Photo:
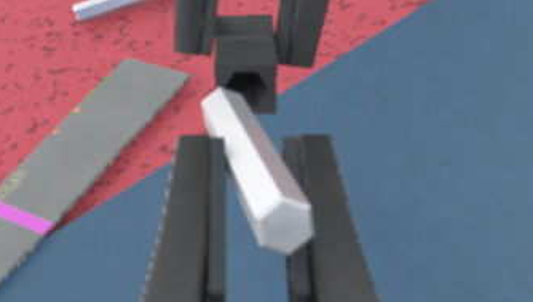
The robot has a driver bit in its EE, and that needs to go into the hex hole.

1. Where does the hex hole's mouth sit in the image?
x=245, y=89
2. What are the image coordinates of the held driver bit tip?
x=222, y=108
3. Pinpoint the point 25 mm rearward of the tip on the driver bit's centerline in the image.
x=245, y=151
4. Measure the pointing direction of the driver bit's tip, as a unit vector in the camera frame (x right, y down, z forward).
[-0.11, -0.22, 0.97]
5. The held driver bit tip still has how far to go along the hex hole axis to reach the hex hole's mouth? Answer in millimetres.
7.2 mm
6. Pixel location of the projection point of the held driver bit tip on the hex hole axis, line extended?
x=246, y=108
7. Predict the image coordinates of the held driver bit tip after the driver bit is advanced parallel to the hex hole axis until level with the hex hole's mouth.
x=222, y=89
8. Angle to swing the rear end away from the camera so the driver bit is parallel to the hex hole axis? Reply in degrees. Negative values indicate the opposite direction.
13
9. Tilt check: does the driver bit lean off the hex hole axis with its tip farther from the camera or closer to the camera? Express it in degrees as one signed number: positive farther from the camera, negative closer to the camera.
13
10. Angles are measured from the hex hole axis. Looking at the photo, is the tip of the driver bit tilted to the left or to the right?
To the left.
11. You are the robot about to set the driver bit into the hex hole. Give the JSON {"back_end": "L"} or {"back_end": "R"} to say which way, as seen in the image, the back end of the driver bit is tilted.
{"back_end": "R"}
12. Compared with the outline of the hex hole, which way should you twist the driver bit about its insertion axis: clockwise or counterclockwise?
Twist it counterclockwise.
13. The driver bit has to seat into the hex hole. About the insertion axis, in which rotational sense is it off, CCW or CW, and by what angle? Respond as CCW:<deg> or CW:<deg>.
CW:23
